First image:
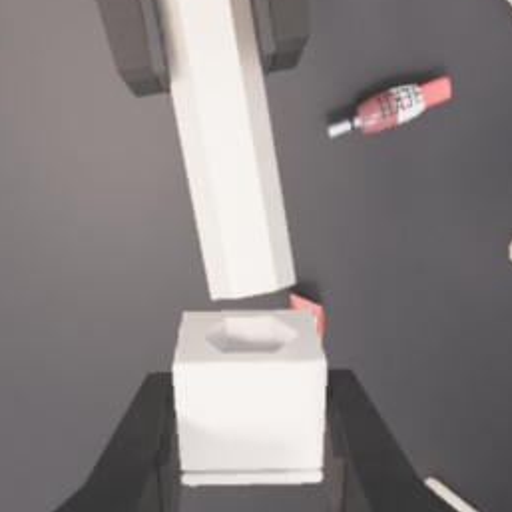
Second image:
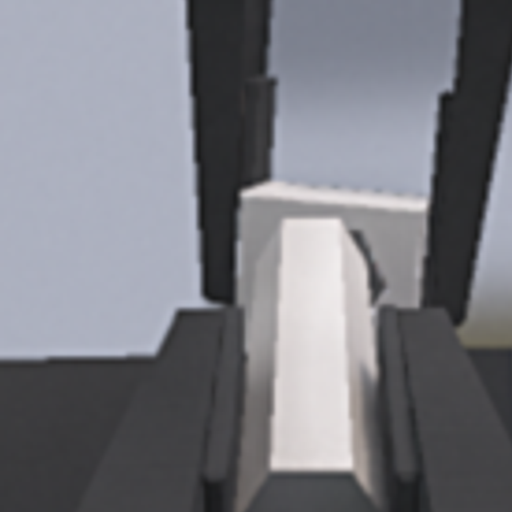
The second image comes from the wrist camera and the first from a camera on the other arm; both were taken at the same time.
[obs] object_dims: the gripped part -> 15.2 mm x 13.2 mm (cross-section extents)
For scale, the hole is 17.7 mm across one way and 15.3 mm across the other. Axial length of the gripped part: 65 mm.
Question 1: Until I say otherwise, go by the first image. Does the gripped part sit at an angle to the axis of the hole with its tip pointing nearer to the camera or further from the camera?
Nearer

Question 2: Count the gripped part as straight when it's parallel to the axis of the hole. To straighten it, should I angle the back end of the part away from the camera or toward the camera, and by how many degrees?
Toward the camera, 15.4 degrees

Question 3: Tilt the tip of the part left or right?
Left

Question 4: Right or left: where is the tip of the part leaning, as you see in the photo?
right

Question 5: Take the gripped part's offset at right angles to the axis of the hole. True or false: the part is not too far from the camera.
True

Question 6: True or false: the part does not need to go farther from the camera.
False

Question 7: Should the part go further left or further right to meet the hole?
left

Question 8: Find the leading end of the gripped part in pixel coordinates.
[253, 290]

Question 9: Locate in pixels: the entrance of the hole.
[249, 334]

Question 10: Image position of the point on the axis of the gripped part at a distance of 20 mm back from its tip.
[233, 174]

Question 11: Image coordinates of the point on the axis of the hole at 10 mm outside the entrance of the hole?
[248, 284]

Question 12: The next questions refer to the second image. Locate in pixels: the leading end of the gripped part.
[311, 262]

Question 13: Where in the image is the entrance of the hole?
[325, 284]

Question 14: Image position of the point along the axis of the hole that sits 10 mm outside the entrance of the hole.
[316, 294]

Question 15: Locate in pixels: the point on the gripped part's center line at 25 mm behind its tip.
[311, 343]

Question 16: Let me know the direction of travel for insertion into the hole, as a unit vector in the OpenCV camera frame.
[0.13, -0.21, 0.97]

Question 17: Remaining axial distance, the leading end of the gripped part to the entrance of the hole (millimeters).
10.4 mm

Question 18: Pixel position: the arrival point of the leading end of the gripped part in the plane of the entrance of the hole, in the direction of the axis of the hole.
[321, 254]

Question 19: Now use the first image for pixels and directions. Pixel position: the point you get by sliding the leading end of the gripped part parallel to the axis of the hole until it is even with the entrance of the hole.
[254, 343]

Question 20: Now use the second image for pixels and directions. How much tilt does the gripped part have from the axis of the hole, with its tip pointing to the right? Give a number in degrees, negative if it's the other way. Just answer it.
-8.0
